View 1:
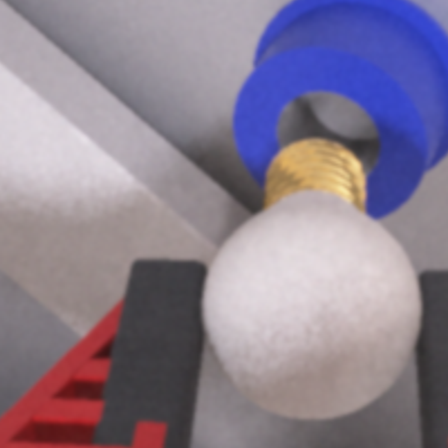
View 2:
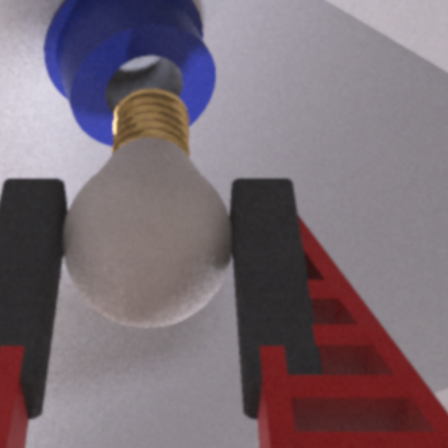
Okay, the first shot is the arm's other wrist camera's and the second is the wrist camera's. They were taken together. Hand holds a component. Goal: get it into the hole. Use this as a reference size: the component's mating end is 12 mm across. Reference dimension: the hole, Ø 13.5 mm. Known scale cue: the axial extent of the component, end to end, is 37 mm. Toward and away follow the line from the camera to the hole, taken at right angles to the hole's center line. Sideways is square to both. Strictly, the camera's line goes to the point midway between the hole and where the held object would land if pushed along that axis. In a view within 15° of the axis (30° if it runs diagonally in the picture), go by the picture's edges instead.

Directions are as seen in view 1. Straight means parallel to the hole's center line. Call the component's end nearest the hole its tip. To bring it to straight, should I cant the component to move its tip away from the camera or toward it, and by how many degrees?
Tip toward the camera, 8.4°
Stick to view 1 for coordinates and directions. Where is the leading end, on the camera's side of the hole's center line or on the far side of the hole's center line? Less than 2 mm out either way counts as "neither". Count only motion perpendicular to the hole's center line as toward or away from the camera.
neither
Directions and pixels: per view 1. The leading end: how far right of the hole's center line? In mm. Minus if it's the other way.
1.2
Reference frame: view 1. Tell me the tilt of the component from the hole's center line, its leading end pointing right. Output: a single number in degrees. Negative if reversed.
-14.5
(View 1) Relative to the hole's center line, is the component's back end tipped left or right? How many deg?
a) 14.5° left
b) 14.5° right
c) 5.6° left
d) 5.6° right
b
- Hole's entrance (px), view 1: (327, 139)
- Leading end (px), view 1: (315, 179)
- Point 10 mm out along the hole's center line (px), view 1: (302, 181)
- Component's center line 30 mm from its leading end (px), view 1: (310, 333)
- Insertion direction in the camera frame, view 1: [0.35, -0.56, 0.75]
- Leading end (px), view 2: (152, 115)
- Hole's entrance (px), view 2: (144, 90)
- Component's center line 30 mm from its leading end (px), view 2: (147, 264)
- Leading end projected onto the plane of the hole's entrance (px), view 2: (139, 86)
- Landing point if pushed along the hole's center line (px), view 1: (334, 146)
